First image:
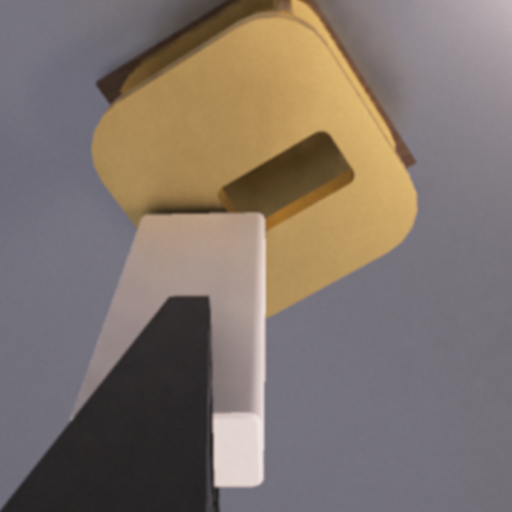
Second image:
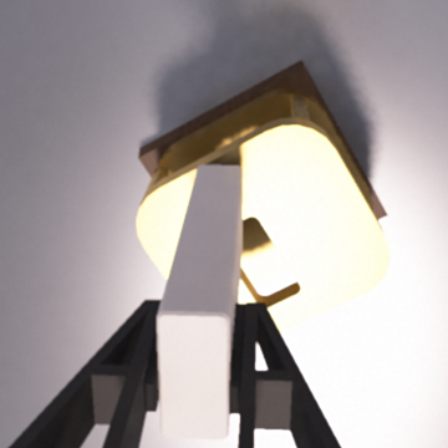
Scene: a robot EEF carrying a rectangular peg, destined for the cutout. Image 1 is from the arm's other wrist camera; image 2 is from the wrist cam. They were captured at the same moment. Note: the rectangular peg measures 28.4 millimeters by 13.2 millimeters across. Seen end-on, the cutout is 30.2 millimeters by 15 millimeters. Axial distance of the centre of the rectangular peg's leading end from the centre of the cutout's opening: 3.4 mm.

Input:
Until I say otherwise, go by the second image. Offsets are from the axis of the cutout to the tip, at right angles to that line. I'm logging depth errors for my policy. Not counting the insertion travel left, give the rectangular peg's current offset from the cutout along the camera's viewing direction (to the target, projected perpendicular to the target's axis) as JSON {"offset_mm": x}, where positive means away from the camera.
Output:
{"offset_mm": -18.6}

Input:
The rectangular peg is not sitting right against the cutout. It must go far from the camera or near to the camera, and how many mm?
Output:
Far from the camera, by 18.6 mm.

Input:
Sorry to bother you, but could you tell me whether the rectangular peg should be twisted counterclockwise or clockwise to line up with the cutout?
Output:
Counterclockwise

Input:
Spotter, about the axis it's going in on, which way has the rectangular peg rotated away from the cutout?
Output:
Clockwise

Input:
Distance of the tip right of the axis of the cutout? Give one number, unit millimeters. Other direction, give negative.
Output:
-12.6

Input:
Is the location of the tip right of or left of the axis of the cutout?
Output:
Left
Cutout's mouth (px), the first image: [285, 185]
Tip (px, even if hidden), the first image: [203, 238]
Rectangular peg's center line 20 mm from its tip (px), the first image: [195, 285]
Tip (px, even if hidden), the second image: [220, 209]
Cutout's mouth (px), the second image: [258, 263]
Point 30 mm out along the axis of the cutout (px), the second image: [257, 329]
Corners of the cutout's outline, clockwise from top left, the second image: [211, 235], [255, 213], [304, 291], [261, 311]
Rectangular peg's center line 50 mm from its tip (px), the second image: [202, 322]
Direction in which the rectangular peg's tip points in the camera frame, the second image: [0.03, -0.28, 0.96]
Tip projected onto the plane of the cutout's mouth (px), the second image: [220, 204]
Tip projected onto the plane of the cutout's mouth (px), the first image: [204, 231]
